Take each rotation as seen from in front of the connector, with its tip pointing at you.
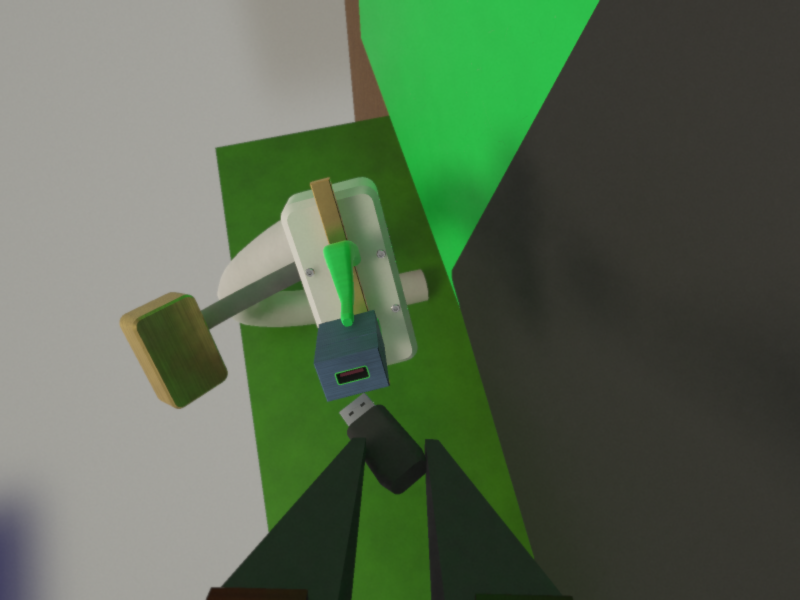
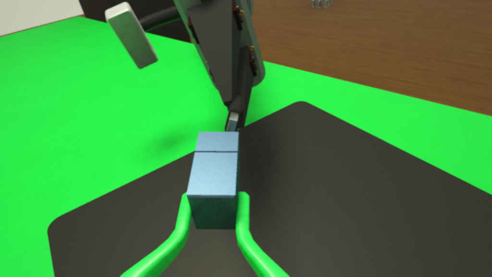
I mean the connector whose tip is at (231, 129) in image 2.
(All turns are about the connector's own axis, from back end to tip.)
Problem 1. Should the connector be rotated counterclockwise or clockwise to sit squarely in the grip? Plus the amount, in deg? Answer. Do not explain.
32° counterclockwise

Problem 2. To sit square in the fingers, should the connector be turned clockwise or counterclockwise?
Counterclockwise
